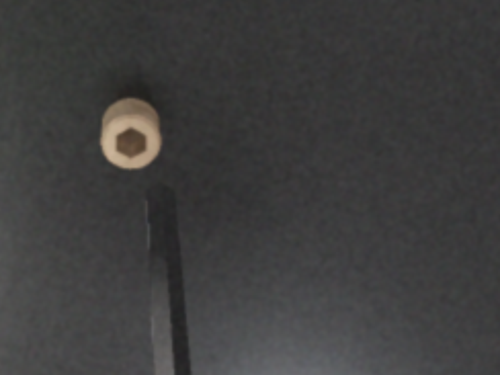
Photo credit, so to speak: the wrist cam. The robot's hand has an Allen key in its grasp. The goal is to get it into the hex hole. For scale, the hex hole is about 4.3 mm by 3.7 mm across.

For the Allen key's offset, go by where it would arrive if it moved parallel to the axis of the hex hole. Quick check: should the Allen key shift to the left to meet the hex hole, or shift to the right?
It should shift to the left.
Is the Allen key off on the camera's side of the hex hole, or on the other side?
the camera's side
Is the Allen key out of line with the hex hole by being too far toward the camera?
Yes
